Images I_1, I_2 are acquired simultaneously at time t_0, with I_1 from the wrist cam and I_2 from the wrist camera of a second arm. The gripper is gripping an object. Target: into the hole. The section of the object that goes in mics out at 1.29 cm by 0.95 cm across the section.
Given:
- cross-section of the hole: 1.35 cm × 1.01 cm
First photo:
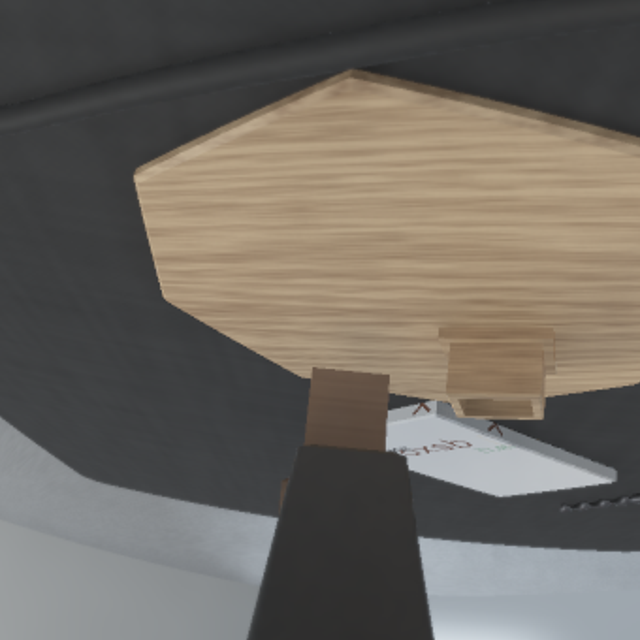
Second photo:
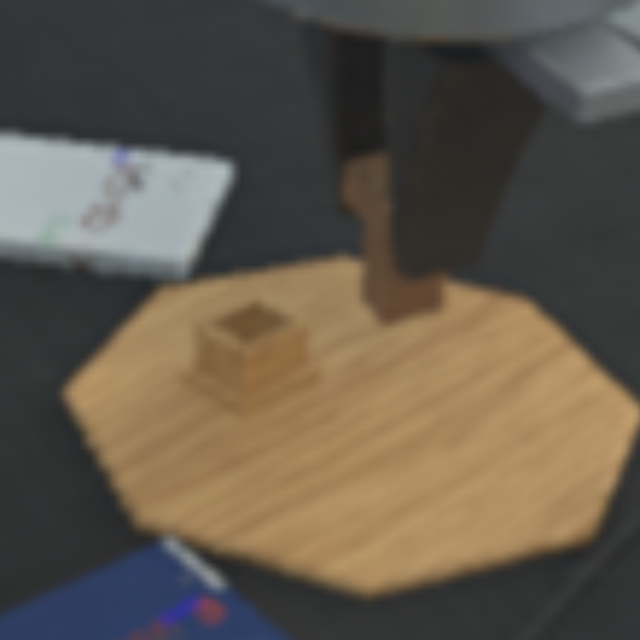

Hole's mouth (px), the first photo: (496, 408)
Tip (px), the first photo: (349, 382)
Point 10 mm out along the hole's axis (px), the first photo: (493, 459)
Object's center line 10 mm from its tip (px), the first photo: (345, 436)
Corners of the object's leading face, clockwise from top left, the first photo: (312, 367), (389, 374), (384, 397), (312, 389)
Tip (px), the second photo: (401, 305)
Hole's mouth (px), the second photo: (252, 322)
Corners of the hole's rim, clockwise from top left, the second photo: (208, 323), (258, 300), (296, 320), (245, 345)
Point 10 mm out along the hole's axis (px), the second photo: (254, 276)
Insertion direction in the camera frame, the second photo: [-0.04, 0.87, 0.49]
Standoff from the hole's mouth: 2 mm
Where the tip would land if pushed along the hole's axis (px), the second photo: (400, 313)
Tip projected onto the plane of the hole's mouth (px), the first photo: (351, 372)
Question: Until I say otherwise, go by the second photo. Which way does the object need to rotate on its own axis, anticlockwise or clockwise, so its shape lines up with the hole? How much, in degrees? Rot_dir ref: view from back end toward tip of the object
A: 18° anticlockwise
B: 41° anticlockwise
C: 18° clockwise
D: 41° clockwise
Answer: A
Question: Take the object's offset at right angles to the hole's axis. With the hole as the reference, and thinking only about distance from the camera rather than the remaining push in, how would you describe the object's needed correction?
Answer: Closer to the camera
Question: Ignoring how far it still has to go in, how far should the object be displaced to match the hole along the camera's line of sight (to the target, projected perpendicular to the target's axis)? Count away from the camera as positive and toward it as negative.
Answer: -7 mm
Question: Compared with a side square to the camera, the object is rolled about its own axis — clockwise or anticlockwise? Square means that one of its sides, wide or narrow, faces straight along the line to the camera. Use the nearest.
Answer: Anticlockwise
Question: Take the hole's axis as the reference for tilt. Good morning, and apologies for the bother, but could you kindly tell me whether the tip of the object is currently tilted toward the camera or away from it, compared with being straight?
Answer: Away
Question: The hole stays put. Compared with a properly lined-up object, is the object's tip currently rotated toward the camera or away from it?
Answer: The tip is rotated 6° away from the camera.
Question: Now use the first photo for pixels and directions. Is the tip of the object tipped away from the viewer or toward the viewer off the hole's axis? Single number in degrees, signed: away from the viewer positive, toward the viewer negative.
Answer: 5
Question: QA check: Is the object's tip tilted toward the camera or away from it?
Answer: The tip is tilted 5° away from the camera.
